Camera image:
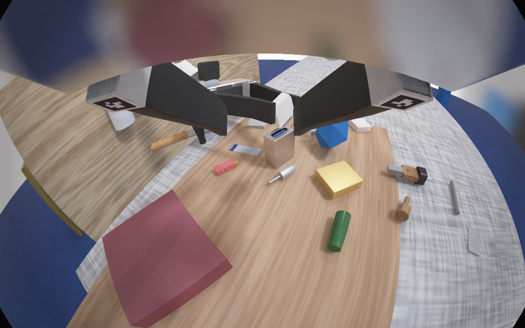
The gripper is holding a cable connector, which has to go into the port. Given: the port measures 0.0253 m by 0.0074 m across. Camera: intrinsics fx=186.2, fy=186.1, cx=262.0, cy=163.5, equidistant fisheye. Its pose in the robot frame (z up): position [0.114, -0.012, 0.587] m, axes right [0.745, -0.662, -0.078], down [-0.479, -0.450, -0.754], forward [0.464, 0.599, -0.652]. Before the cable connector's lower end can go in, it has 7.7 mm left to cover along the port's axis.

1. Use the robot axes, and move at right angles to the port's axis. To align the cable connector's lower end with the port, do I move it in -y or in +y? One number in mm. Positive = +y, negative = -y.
-2
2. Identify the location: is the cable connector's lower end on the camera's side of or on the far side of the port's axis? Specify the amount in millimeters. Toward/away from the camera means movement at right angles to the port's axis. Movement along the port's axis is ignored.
Hard to tell from this view: somewhere between 7 mm to the far side and 17 mm to the far side. A closer look or another angle would help.
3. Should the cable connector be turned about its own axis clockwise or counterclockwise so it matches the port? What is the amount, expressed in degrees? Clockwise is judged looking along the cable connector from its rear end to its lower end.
Clockwise, 4°
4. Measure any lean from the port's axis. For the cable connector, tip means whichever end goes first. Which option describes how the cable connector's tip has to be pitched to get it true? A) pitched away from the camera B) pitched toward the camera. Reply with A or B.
B
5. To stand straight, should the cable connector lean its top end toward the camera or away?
away
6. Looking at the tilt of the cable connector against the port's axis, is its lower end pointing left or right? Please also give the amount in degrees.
Right, 11°
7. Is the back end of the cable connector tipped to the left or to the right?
left
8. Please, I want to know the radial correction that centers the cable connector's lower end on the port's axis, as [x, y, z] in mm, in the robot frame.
[-12.8, -2.4, 0.0]
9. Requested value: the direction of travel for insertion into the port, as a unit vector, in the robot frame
[0.00, 0.00, -1.00]
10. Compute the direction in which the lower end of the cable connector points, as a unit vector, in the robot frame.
[0.36, 0.08, -0.93]
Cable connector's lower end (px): (285, 122)
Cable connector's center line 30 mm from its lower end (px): (279, 104)
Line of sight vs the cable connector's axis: 44°
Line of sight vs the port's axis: 59°
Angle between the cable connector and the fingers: 94°
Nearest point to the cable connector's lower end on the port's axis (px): (279, 126)
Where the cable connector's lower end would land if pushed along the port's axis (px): (285, 127)
